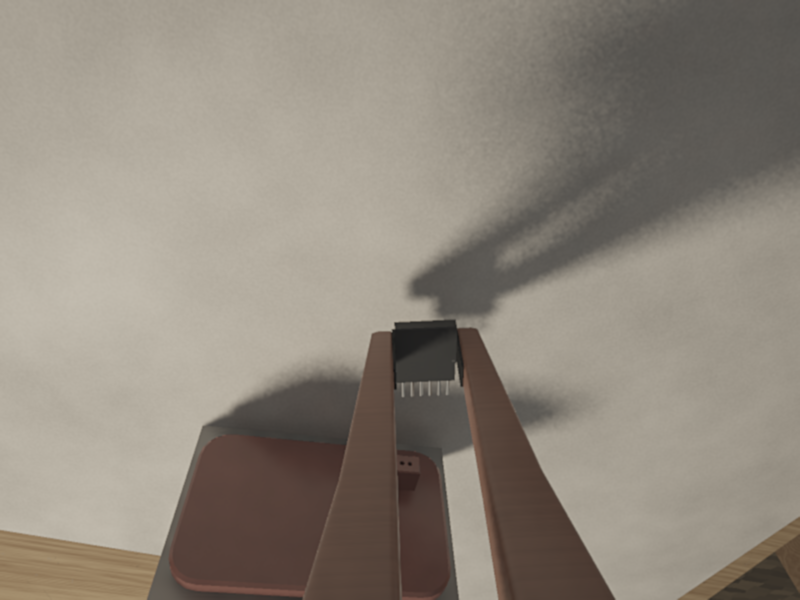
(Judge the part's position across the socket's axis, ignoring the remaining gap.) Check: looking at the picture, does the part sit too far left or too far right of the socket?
Too far right
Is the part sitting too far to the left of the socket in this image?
No
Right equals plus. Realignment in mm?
-4.5 mm
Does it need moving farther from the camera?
No.
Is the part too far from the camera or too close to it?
Too far from the camera, by 3.3 mm.
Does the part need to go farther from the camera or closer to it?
Closer to the camera, by 3.3 mm.
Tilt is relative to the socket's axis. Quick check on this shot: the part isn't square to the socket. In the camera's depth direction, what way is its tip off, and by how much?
Away from the camera, 3°
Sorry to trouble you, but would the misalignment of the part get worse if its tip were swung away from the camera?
Yes
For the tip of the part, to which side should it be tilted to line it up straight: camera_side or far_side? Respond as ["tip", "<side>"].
["tip", "camera_side"]
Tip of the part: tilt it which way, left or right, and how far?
12° to the left
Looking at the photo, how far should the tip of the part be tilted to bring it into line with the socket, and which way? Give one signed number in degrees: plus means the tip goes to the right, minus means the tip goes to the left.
-12°
